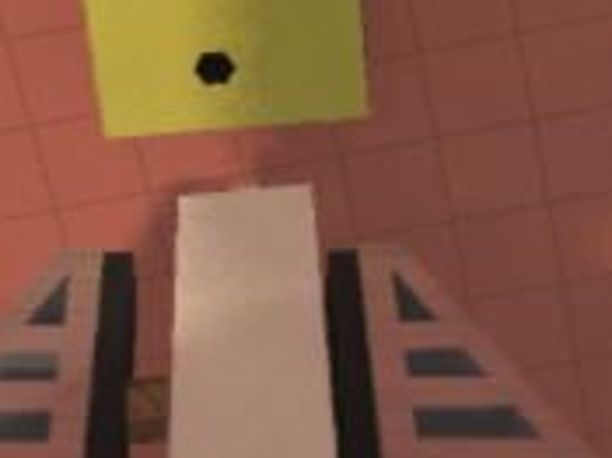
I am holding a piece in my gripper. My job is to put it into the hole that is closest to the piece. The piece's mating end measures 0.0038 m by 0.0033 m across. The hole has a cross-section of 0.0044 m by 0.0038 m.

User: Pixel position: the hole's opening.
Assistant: [214, 68]
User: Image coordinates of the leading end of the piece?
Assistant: [249, 200]
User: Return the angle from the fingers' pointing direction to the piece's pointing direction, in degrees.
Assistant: 8
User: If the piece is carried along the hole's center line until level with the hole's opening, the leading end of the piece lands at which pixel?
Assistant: [245, 69]
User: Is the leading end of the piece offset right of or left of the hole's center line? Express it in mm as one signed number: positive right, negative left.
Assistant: 3.1
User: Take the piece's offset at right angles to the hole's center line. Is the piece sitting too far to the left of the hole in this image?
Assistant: No
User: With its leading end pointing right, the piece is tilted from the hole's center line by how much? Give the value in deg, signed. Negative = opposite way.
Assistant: 0
